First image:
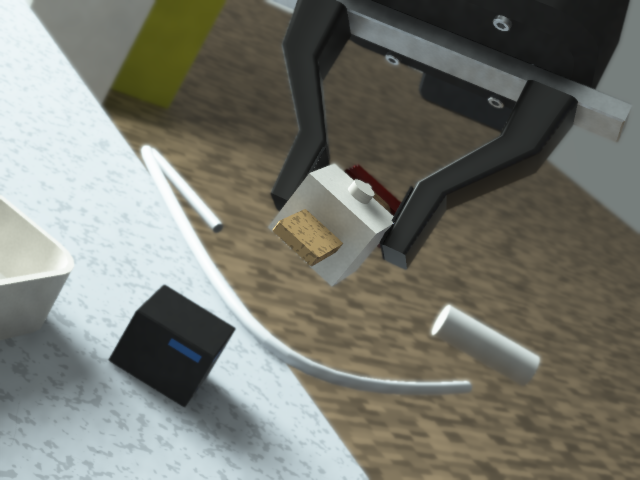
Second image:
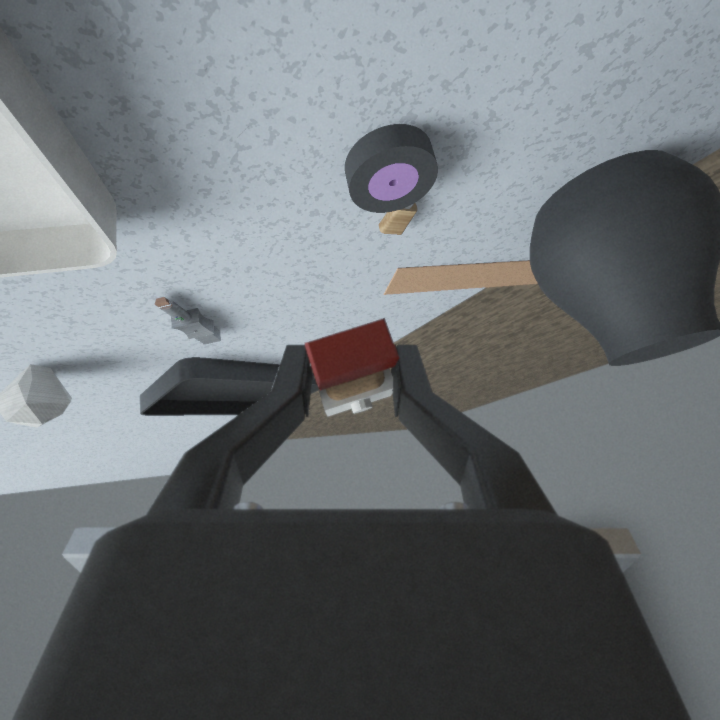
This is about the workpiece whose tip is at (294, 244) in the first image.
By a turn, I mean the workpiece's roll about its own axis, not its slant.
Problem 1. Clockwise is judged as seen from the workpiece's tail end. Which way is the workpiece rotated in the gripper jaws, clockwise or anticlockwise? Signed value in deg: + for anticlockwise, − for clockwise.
+18

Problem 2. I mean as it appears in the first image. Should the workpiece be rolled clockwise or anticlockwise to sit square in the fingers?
Anticlockwise

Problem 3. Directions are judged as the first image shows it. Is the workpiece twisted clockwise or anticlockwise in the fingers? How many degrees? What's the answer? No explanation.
18° clockwise
